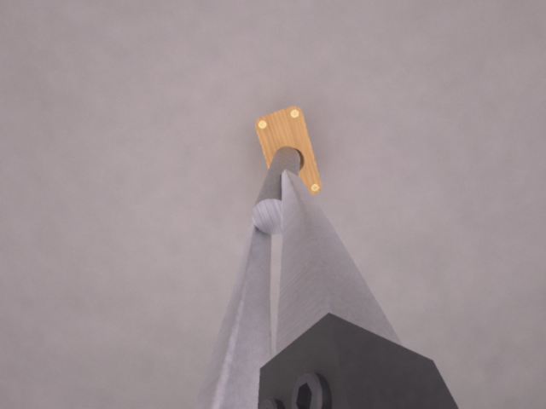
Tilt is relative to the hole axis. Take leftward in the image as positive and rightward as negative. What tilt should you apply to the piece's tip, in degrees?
6°

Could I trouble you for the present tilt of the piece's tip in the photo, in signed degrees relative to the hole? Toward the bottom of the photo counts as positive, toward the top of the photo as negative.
-14°

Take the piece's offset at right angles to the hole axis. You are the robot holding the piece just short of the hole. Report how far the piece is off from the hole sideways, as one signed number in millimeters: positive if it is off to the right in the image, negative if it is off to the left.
-3.1 mm

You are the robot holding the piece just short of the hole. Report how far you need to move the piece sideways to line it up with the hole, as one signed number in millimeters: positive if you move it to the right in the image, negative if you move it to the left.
+3.1 mm

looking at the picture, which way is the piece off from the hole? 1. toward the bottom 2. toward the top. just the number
2

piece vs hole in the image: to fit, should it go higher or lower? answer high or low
low
